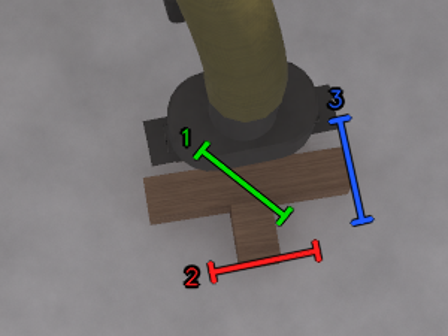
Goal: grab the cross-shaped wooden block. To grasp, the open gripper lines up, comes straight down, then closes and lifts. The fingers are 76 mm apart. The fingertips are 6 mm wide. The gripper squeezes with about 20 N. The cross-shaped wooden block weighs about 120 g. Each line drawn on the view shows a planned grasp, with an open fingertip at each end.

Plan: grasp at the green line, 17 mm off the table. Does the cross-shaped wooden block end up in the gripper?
Yes.
